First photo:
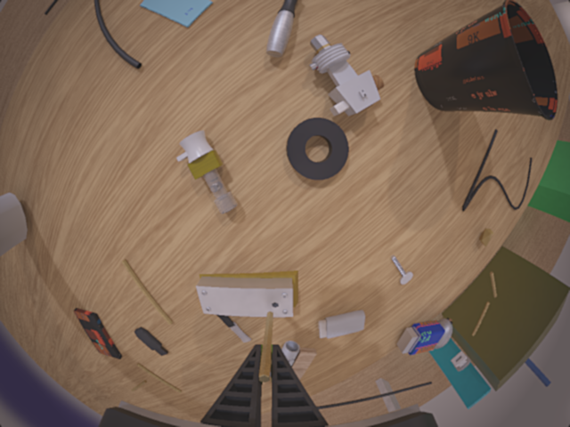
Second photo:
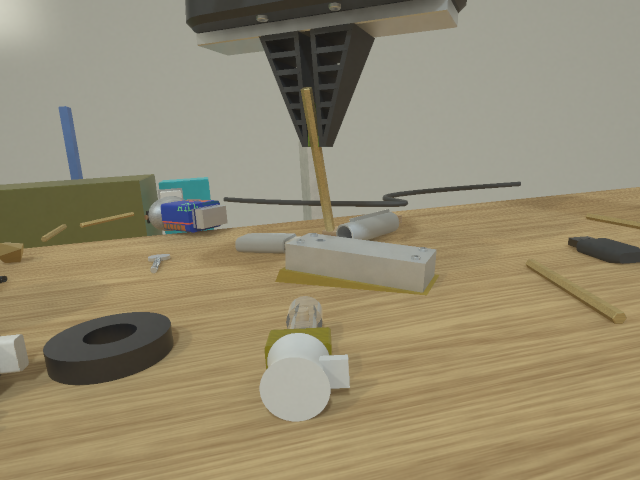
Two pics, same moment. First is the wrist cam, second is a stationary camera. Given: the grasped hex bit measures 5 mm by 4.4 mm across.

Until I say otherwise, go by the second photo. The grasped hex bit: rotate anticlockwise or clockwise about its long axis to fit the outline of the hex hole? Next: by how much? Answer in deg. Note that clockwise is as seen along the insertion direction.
Unclear from this view: probably between 19.0° clockwise and 22.0° anticlockwise. A closer look or another angle would help.
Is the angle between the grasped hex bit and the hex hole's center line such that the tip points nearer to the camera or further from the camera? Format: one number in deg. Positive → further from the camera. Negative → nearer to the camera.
16.5
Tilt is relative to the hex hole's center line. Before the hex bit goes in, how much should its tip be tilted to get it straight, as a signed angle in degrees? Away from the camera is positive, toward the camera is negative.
-16.5°
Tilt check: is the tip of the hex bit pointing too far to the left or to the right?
right
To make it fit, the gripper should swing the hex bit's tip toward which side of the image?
Left
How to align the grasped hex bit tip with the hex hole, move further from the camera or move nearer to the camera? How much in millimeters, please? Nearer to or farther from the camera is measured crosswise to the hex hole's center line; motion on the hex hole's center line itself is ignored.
Nearer, 3 mm
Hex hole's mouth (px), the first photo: (275, 305)
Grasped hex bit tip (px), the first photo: (270, 313)
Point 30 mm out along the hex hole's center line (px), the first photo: (272, 335)
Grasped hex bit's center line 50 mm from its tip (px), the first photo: (266, 351)
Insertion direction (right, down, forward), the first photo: [0.01, -0.29, 0.96]
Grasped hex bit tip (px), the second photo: (330, 230)
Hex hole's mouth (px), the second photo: (320, 240)
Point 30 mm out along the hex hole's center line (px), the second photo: (322, 182)
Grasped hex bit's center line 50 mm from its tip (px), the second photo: (314, 137)
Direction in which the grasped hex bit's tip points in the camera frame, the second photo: [0.16, 0.85, 0.50]
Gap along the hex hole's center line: 5 mm
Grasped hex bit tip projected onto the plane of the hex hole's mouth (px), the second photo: (330, 239)
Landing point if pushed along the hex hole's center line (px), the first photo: (270, 309)
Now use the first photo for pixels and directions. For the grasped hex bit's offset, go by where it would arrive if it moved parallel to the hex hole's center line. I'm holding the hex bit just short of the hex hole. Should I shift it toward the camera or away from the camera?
I should shift it toward the camera.
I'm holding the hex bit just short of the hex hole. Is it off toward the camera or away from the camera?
It's off away from the camera.
